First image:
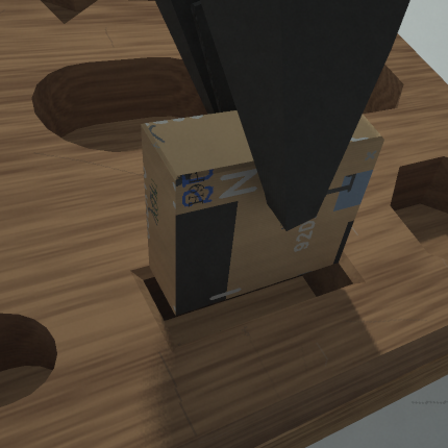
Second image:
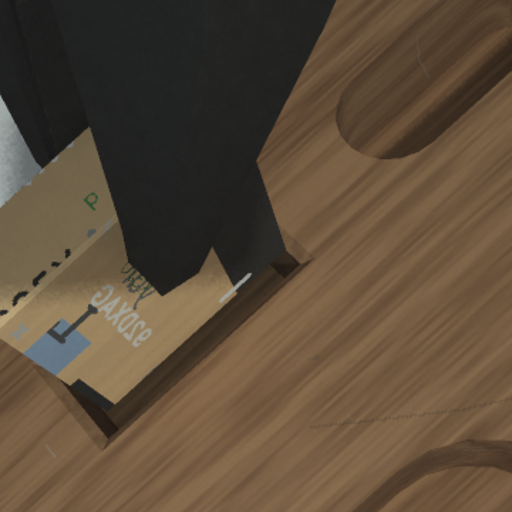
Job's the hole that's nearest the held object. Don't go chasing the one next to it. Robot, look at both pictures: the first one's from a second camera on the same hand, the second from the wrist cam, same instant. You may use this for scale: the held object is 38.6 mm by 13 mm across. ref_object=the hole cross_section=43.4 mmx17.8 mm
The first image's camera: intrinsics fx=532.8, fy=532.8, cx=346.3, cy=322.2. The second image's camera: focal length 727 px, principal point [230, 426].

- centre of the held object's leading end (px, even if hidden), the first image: [249, 266]
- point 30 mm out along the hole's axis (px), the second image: [96, 221]
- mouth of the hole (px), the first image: [255, 276]
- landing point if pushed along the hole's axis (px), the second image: [178, 312]
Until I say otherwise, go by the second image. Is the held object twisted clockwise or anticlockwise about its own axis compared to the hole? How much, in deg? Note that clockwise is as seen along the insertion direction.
0°
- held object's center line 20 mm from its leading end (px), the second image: [129, 247]
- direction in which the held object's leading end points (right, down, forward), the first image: [-0.25, 0.56, 0.79]
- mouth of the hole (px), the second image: [168, 312]
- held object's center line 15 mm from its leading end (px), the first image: [257, 216]
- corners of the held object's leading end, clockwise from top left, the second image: [68, 358], [235, 206], [282, 250], [109, 407]
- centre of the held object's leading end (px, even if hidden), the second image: [173, 305]
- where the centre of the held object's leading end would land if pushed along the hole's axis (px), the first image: [248, 274]
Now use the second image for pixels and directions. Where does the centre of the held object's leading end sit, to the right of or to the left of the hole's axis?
right
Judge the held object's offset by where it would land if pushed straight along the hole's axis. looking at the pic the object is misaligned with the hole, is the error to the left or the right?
to the right
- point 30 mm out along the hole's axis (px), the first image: [275, 171]
